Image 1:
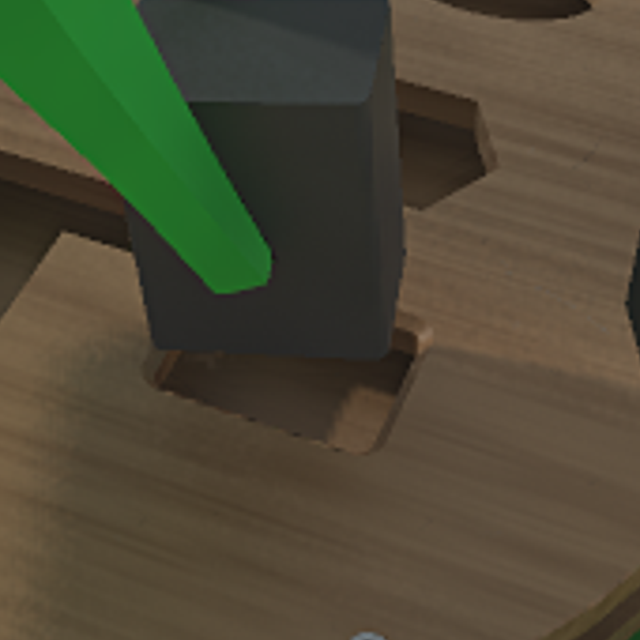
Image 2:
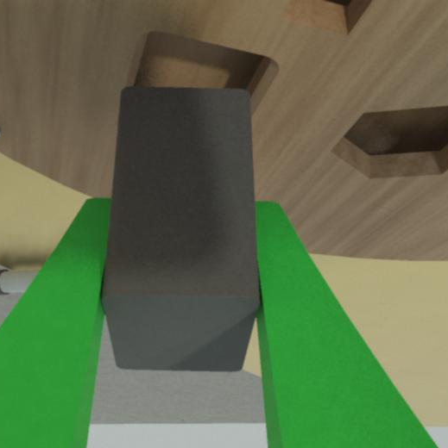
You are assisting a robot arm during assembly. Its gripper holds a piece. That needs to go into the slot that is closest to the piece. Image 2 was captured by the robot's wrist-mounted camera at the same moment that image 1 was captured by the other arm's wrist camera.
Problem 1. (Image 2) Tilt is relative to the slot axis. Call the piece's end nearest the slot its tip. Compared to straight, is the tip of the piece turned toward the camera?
No
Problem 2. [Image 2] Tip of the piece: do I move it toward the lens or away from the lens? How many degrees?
Toward the lens, 7.8°
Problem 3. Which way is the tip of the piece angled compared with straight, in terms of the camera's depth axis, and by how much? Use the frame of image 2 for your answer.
Away from the camera, 7.8°
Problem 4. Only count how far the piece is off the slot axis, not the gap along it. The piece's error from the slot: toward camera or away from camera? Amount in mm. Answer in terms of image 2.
Toward camera, 1 mm.
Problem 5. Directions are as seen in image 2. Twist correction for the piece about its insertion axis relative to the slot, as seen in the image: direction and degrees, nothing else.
clockwise 12.8°
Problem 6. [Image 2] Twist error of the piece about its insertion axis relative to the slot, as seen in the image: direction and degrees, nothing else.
counterclockwise 12.8°
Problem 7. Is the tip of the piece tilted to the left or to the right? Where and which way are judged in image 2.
The tip is tilted to the left.
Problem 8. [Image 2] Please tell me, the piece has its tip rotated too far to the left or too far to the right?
Too far to the left.
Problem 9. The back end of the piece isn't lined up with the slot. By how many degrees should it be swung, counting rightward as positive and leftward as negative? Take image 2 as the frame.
-3.8°
